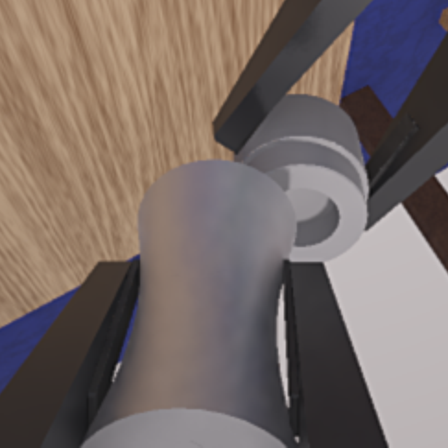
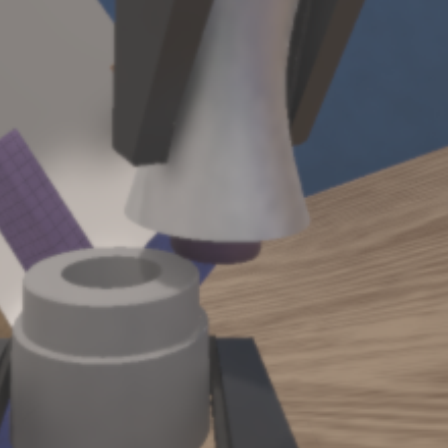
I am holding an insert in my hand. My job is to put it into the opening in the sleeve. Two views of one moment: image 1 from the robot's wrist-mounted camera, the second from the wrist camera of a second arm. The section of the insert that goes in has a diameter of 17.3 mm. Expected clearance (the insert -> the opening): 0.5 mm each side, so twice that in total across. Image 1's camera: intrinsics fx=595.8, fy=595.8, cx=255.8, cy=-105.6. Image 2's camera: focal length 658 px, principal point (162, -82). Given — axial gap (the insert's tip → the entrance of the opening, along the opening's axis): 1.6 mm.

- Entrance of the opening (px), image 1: (301, 218)
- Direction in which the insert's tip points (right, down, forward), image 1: [0.02, -0.28, 0.96]
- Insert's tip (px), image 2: (215, 249)

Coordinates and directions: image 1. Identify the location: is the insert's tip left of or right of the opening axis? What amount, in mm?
Left, 19 mm

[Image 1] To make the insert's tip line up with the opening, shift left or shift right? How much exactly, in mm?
Right, 19 mm
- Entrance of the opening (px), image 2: (112, 271)
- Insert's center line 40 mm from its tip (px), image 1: (199, 387)
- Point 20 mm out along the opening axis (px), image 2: (112, 154)
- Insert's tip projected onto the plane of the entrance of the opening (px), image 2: (215, 258)
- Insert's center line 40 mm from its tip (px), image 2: (219, 36)
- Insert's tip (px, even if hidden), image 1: (219, 202)
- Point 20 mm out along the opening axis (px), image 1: (307, 299)

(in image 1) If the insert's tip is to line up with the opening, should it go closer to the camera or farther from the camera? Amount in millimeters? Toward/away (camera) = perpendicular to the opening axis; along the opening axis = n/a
Farther, 6 mm

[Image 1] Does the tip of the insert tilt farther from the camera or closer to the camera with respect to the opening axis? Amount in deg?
Farther, 3°
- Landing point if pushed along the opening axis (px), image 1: (219, 197)

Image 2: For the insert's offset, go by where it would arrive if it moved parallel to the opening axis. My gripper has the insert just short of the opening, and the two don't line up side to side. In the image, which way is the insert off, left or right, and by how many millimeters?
Right, 19 mm

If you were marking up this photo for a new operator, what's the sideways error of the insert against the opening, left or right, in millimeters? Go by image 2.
Right, 19 mm
